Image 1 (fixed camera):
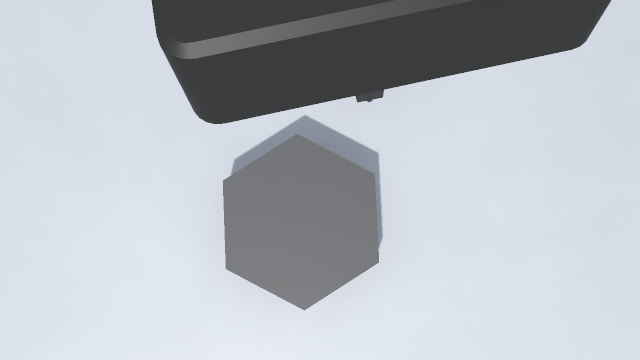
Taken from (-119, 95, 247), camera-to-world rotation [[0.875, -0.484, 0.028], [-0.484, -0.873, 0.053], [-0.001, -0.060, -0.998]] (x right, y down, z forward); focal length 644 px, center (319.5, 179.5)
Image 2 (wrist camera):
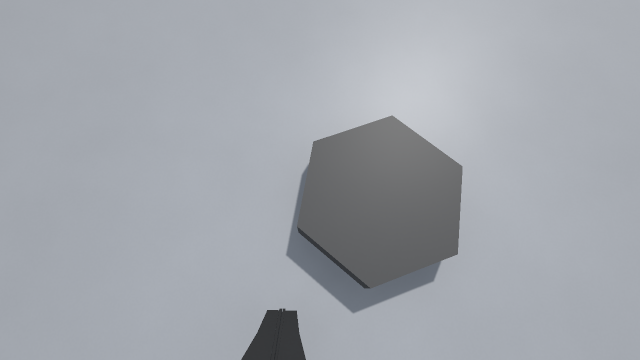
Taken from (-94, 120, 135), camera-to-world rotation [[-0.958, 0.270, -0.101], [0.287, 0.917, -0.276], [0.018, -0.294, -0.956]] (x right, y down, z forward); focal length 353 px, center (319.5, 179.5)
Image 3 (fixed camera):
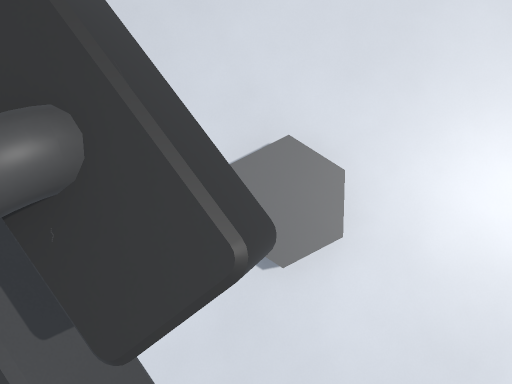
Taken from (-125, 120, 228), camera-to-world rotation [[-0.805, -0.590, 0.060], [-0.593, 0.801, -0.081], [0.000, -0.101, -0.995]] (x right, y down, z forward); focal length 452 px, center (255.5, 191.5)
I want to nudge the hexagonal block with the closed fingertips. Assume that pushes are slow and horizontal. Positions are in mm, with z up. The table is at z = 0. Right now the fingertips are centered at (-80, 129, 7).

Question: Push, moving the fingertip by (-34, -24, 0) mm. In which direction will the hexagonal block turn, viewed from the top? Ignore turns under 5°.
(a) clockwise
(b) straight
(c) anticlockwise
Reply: b

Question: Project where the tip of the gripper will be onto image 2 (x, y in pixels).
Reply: (355, 229)

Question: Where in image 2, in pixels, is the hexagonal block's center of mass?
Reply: (378, 200)

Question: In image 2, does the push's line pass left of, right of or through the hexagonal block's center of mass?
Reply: Through it

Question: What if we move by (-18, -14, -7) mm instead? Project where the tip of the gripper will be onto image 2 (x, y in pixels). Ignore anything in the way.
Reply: (322, 271)

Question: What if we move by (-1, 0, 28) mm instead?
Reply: (277, 337)
